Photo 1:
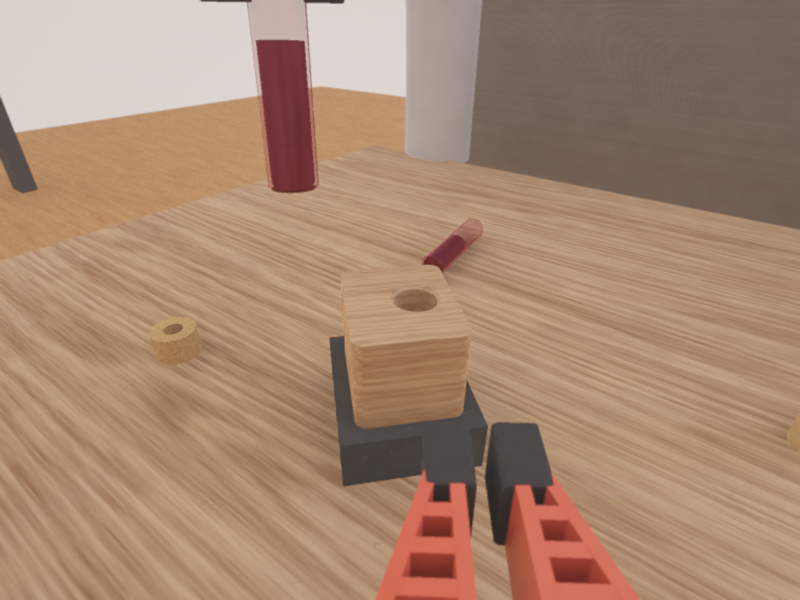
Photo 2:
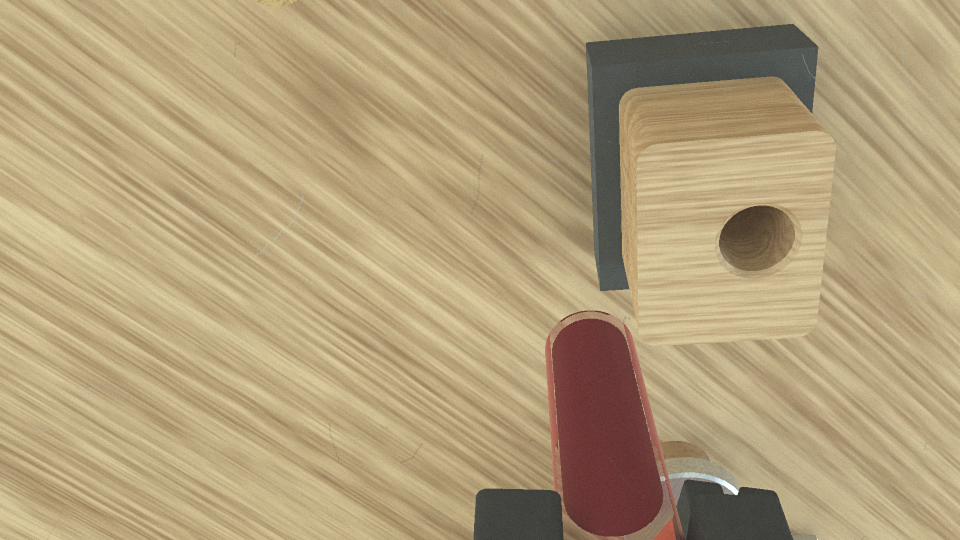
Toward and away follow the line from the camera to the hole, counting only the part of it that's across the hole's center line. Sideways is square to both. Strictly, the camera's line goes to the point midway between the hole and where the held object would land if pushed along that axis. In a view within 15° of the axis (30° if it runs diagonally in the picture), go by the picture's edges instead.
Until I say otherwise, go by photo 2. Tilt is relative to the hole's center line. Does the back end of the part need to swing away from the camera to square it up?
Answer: Yes
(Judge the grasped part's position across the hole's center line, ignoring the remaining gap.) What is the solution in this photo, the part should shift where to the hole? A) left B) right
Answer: B
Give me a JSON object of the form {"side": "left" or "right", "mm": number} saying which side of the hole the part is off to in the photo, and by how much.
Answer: {"side": "left", "mm": 36.8}
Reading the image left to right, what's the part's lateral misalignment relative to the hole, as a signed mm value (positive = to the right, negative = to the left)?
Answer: -36.8 mm
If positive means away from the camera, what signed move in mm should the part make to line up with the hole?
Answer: +14.7 mm
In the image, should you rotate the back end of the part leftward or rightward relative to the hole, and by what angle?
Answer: Leftward, 2°
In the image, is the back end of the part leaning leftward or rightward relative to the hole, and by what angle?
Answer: Rightward, 2°
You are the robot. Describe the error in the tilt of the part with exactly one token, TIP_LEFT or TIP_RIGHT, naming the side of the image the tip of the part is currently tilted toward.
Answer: TIP_LEFT
